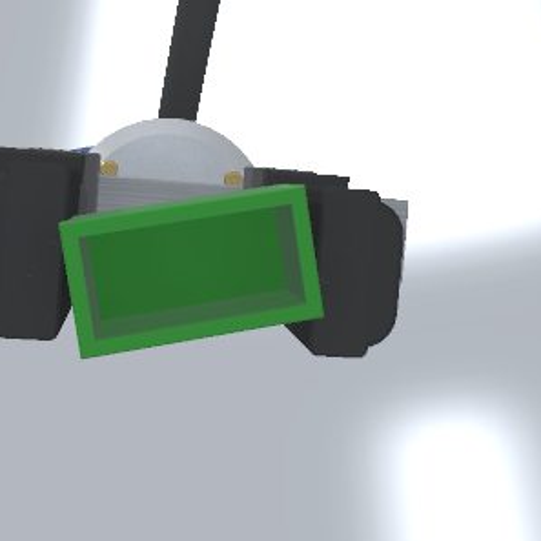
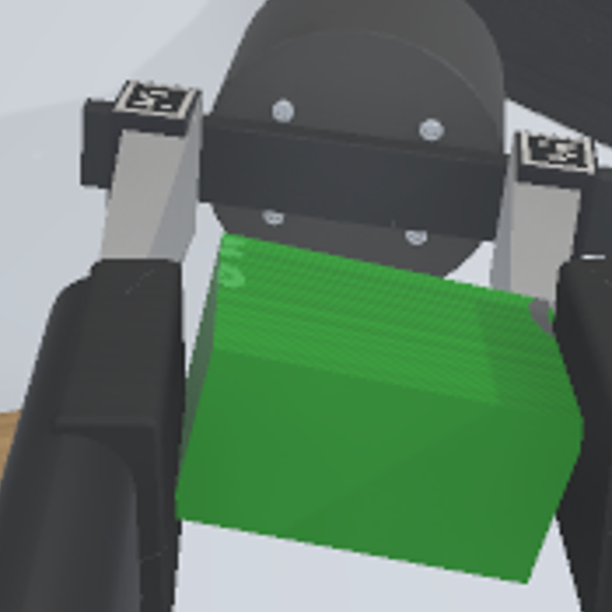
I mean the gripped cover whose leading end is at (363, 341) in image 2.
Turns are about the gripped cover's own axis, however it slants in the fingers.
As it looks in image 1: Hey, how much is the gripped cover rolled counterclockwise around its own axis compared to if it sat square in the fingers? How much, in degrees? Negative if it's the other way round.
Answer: 13.4
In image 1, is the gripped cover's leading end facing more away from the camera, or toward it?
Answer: Toward
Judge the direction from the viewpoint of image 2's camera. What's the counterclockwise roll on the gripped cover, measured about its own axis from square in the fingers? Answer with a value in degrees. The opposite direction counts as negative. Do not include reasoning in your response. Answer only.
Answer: -13.4
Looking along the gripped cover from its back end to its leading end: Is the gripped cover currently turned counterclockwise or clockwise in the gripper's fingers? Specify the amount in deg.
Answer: 13.4 degrees clockwise
